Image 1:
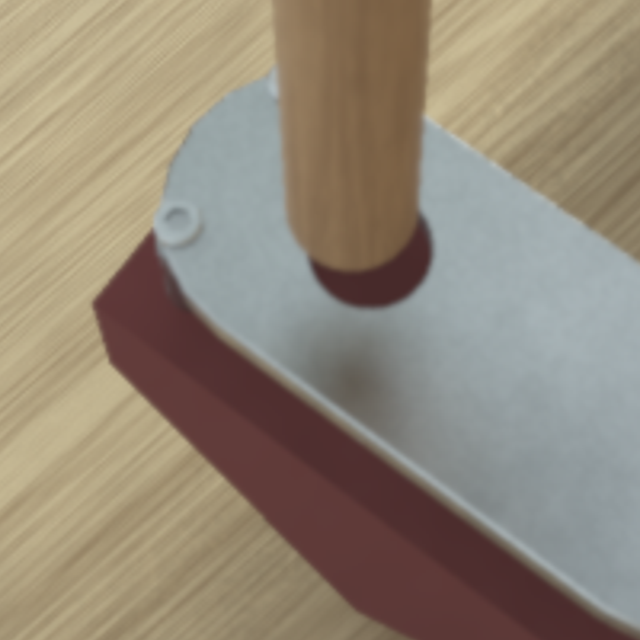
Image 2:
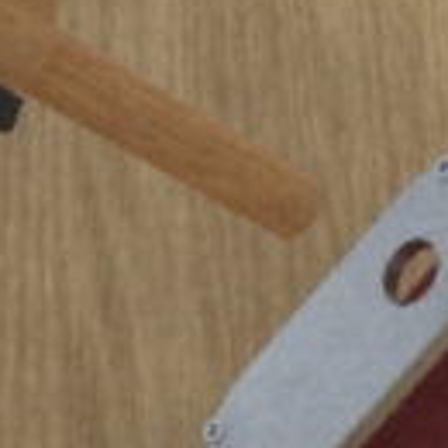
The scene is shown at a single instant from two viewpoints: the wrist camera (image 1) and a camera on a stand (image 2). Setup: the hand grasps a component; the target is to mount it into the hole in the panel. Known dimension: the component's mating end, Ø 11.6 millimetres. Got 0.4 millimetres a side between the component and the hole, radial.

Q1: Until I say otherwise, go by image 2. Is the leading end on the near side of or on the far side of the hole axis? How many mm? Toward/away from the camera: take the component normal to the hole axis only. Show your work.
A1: Image 2: leading end at (295, 206), hole at (410, 272)
Image 1: leading end at (352, 206), hole at (370, 247)
Let g be the gap along the axis, d the offset away from image 2's camera, and s the offset downward in image 2
s ≈ 0.1 mm
In image 2 it looks 21.9 mm out along the axis: 0.73 g + 0.68 d = 21.9
In image 1 it looks 3.5 mm out along the axis: 0.33 g - 0.89 d - 0.31 s = 3.5
Solving: g = 25.0 mm, d = 5.3 mm
So: far side, 5.3 mm
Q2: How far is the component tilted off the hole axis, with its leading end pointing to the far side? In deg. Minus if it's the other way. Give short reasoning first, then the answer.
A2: If it were straight, the component would be seen about 49° from end-on
It's seen about 48° from end-on
Its tail end leans 49 - 48 = 1° to the near side, so its leading end points to the far side
So: 1
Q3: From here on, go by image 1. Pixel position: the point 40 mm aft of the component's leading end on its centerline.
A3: (352, 6)
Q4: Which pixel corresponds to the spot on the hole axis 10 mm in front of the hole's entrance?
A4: (370, 211)
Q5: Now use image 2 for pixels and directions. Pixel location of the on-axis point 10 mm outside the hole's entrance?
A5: (372, 250)
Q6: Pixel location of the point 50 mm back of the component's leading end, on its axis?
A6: (90, 88)
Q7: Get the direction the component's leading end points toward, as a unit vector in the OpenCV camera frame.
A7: [0.69, 0.40, 0.60]
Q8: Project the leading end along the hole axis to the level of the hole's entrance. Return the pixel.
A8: (392, 261)
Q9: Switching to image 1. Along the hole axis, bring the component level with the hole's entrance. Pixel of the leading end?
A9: (352, 297)
